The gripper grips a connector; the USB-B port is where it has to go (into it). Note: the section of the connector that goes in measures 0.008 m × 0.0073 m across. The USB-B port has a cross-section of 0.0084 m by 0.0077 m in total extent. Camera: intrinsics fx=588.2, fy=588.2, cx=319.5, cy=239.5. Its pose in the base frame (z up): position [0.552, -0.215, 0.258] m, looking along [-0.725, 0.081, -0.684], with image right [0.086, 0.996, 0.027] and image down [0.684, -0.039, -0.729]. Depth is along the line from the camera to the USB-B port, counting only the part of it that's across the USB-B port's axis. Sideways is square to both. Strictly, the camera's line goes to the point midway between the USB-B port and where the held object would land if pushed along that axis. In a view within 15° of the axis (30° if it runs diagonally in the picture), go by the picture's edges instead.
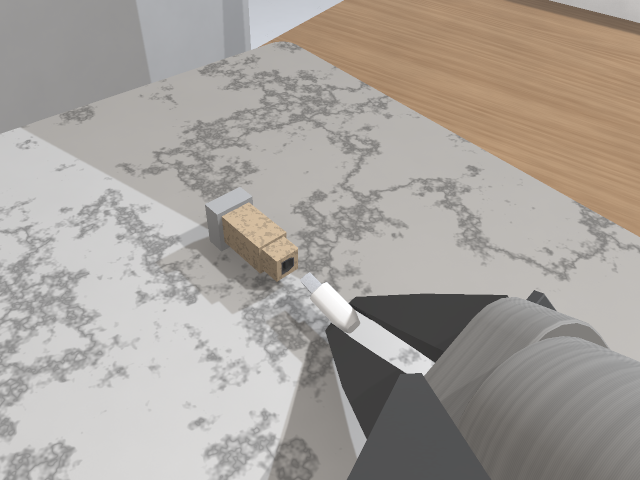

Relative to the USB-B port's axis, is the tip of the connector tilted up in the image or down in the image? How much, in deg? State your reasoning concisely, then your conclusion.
Tip at (306, 278)
30 mm back along its center line: (340, 313)
If it were straight, that would be at (343, 309)
The difference has a component of 5.0 px down in the image
At about 1.89 px/mm, that's 5.0 / 1.89 = 2.6 mm
Its tail end leans asin(2.6 / 30) = 5° that way, so its tip points up in the image
Answer: Up, 5°
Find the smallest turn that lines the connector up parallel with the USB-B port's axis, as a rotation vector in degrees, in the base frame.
[2, -2, 4]
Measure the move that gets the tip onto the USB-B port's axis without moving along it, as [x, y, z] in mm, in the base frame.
[0.5, -0.6, -0.9]
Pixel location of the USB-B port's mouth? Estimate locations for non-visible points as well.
(287, 265)
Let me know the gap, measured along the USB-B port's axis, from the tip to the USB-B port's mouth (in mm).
15.3 mm
